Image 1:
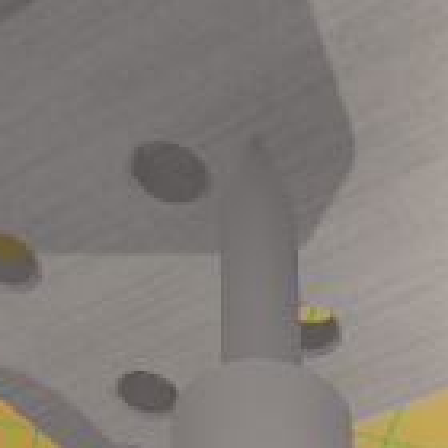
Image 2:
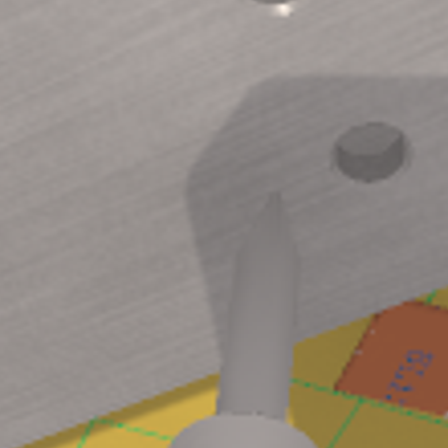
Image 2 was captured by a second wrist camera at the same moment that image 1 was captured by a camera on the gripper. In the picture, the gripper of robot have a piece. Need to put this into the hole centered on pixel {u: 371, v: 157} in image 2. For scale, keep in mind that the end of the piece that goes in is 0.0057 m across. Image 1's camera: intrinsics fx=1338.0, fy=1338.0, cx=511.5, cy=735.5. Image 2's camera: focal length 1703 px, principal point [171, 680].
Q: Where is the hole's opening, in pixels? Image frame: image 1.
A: [169, 178]

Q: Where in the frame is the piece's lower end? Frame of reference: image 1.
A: [256, 139]

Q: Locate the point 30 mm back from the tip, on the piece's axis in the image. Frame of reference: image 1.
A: [262, 411]

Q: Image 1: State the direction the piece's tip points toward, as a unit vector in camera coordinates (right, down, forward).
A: [-0.11, -0.86, 0.50]

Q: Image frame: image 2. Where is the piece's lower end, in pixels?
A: [276, 195]

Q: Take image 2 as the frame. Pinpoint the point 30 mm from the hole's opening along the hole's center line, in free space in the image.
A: [398, 411]

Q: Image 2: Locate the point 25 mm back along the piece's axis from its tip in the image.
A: [251, 407]

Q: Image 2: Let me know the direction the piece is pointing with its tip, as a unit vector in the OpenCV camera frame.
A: [0.11, -0.83, 0.55]

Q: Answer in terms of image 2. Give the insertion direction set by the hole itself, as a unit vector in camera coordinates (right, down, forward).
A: [0.00, -0.82, 0.58]

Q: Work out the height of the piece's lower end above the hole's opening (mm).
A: 0.2 mm

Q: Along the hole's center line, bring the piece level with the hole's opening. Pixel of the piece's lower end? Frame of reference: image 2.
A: [275, 194]

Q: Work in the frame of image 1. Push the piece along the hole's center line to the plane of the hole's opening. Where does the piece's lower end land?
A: [256, 137]

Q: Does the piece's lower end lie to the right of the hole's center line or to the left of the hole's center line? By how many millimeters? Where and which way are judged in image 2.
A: left, 8.4 mm

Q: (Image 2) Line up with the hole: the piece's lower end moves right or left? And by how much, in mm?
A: right, 8.4 mm

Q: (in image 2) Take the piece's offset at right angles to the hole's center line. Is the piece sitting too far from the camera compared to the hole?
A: Yes

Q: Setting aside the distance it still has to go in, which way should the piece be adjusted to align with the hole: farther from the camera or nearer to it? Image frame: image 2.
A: Nearer

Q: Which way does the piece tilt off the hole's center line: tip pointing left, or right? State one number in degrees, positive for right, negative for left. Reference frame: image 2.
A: 6.5

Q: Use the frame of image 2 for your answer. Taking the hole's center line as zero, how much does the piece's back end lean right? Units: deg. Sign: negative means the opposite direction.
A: -6.5

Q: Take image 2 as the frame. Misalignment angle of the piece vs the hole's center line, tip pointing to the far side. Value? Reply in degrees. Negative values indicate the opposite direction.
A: -0.9

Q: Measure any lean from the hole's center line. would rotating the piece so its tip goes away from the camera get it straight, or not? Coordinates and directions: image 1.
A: no

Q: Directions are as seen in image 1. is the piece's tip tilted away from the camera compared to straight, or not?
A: yes

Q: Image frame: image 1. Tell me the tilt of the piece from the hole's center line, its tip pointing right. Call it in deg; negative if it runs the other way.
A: -5.5

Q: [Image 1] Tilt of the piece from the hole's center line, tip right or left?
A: left
